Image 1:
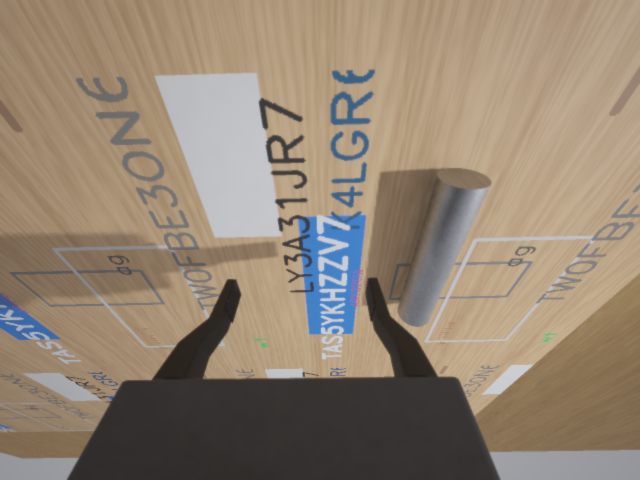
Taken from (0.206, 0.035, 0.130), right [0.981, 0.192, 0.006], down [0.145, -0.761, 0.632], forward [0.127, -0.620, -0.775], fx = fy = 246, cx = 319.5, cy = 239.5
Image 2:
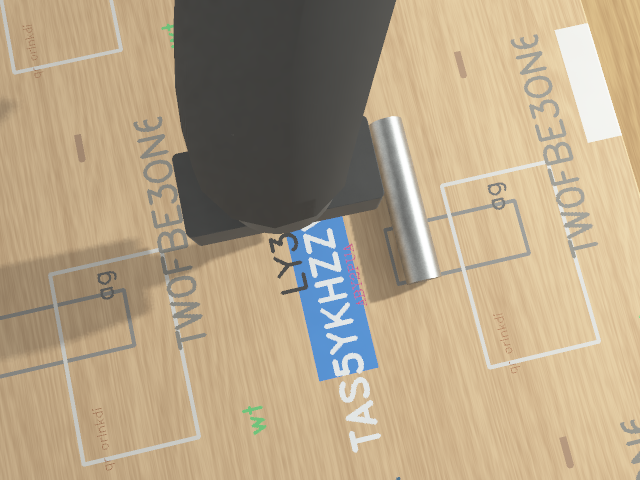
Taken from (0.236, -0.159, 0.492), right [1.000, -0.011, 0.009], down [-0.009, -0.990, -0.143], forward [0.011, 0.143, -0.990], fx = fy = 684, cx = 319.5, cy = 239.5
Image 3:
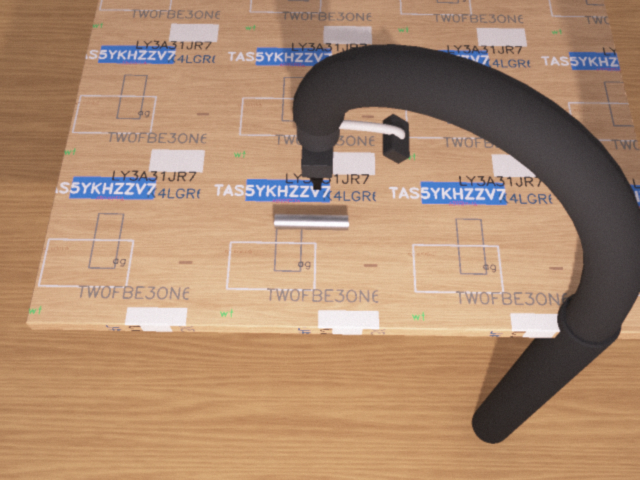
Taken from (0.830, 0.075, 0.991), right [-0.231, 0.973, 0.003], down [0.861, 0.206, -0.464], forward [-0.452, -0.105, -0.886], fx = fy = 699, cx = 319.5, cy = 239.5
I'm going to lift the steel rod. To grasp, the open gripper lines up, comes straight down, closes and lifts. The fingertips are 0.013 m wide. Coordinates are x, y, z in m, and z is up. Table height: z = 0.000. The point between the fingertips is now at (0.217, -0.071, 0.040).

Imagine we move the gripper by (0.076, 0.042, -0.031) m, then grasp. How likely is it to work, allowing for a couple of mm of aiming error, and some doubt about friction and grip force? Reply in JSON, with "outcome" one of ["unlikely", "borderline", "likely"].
{"outcome": "likely"}

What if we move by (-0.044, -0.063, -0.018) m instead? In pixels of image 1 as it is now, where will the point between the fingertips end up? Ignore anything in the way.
(232, 314)

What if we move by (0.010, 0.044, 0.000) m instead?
(339, 226)

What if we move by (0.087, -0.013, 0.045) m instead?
(467, 395)
